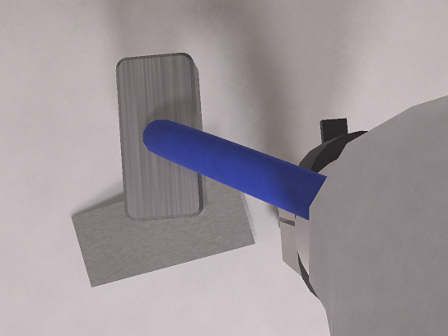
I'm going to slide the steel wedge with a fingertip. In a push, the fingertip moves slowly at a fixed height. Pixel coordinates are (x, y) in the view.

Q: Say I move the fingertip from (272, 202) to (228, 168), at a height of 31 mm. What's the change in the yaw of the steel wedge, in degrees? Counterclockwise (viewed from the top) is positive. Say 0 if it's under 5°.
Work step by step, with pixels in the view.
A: In the view, it goes mostly left.
The center of mass is at (185, 221).
The push's line passes above the center of mass.
Pushing left, above the center of mass, turns it counterclockwise.
Answer: 19
